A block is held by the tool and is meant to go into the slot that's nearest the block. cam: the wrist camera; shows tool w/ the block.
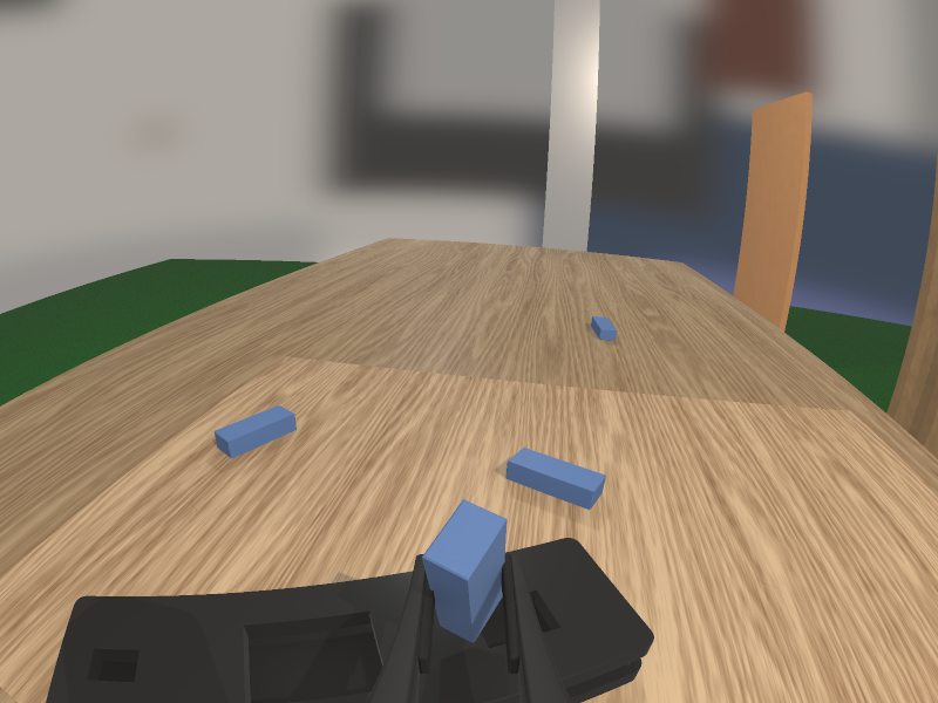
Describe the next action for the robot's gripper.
Tilt the block's back end 20.4 degrees away from the camera, pivoting on its tip. Turn it 40.6 degrees clockwise, as seen from its back end. Shift the block 11.7 mm right and 5.3 mm away from the camera. Then slide it straight in.

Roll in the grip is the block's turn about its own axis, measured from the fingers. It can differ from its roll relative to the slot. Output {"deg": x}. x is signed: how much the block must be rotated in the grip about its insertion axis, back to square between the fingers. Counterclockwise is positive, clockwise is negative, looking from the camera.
{"deg": 30.2}

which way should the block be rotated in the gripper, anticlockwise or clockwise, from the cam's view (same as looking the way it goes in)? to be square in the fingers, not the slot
anticlockwise

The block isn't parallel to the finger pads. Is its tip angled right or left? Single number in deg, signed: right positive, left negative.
1.9

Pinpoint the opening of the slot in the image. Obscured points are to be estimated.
(514, 617)

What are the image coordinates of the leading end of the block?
(471, 612)

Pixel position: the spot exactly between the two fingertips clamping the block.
(469, 562)

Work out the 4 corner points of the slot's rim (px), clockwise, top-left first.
(469, 606), (536, 589), (560, 627), (489, 648)

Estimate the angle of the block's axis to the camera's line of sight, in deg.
19.9 degrees

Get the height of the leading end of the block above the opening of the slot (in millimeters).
6.9 mm

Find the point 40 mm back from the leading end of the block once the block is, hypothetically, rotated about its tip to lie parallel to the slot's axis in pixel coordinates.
(480, 494)

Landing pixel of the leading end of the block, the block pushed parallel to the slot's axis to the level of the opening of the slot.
(470, 627)
